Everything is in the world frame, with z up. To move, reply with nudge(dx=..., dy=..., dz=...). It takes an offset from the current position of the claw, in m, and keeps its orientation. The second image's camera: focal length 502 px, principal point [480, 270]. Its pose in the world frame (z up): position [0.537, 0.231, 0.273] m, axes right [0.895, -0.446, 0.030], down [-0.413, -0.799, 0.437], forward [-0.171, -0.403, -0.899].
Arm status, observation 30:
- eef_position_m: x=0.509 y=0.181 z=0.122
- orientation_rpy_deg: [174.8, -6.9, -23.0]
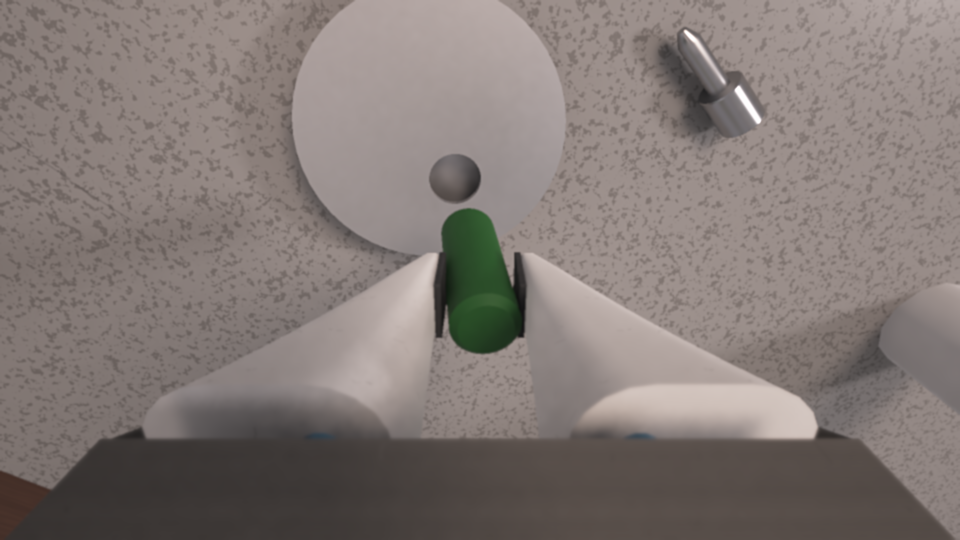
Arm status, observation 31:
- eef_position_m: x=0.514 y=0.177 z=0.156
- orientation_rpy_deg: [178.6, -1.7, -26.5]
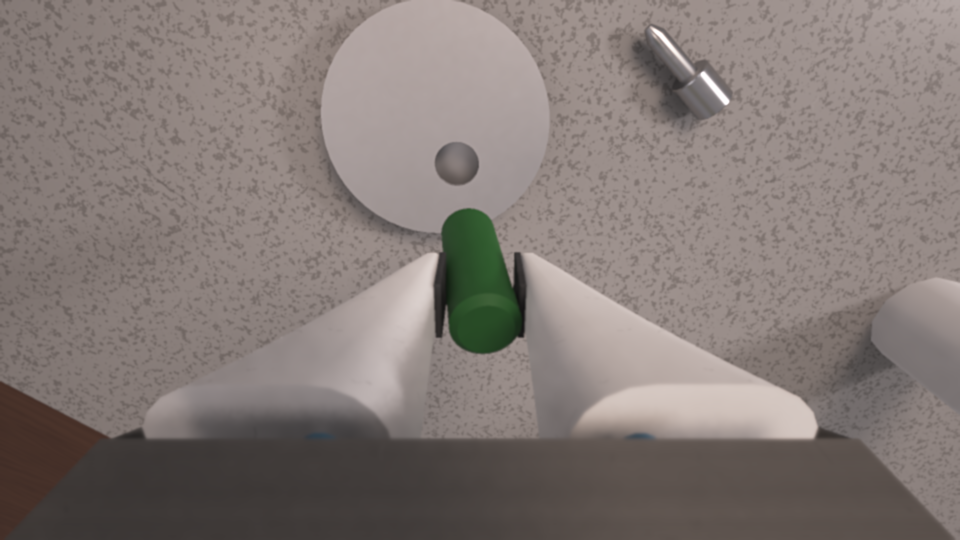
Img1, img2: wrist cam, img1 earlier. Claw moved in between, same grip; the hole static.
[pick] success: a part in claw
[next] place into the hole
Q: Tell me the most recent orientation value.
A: [178.6, -1.7, -26.5]
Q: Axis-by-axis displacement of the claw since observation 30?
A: x=0.005 y=-0.004 z=0.034
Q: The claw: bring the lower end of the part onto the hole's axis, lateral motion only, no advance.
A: nudge(dx=-0.003, dy=0.004, dz=0.000)
